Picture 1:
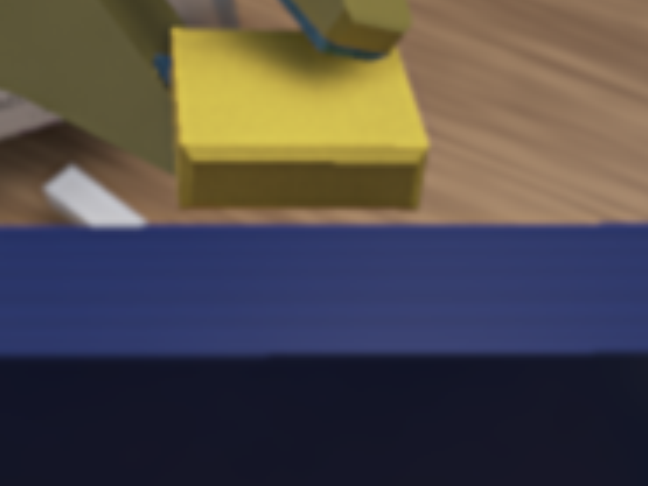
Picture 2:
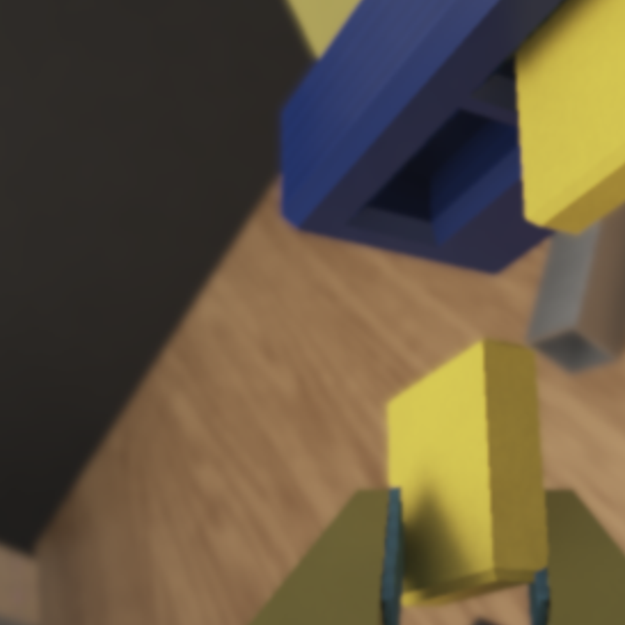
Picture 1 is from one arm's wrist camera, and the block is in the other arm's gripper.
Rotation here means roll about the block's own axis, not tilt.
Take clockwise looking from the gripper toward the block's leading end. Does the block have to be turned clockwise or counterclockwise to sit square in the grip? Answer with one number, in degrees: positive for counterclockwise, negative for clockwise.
30.3
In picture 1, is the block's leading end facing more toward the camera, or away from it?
toward
